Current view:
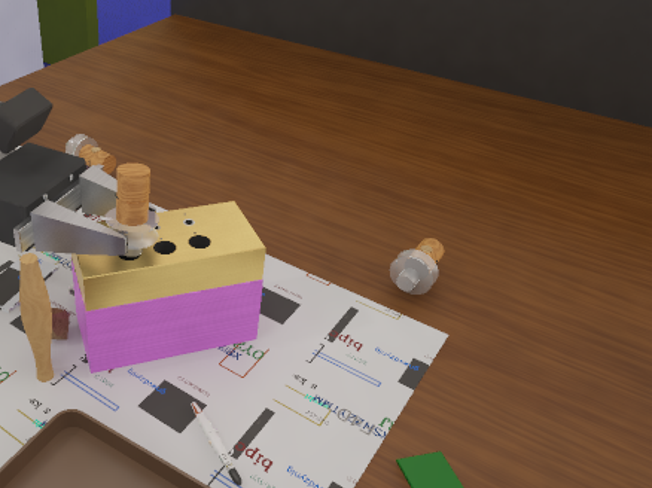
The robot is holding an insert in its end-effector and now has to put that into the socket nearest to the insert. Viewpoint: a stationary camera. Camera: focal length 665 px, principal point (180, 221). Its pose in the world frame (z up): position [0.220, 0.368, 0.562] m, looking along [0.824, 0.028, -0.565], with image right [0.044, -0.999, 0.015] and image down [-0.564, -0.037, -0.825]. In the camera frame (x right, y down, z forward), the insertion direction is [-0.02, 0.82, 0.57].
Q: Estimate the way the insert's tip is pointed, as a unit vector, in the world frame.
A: [-0.10, 0.04, -0.99]
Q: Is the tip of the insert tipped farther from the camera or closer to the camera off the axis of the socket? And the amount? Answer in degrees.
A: Closer, 5 degrees
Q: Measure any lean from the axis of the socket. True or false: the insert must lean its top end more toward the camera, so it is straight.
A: True
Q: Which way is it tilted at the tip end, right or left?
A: left
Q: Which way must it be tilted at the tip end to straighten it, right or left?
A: right
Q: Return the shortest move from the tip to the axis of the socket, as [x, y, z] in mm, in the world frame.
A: [0.1, 1.3, 0.0]
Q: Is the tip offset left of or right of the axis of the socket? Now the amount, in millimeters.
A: Right, 1.3 mm
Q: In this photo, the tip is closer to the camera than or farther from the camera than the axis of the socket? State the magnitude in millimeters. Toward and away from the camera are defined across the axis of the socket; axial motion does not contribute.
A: Closer, 0.2 mm
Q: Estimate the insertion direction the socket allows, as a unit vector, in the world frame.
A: [0.00, 0.00, -1.00]
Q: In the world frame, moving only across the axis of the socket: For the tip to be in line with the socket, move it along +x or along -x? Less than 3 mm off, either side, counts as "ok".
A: ok
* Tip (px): (131, 251)
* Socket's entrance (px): (129, 253)
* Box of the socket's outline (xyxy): [117, 246, 141, 260]
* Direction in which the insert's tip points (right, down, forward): [-0.06, 0.87, 0.48]
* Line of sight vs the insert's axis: 58 degrees
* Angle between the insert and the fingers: 90 degrees
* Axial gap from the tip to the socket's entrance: 2.1 mm
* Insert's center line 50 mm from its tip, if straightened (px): (129, 196)
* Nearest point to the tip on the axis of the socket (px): (129, 251)
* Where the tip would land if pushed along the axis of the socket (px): (131, 253)
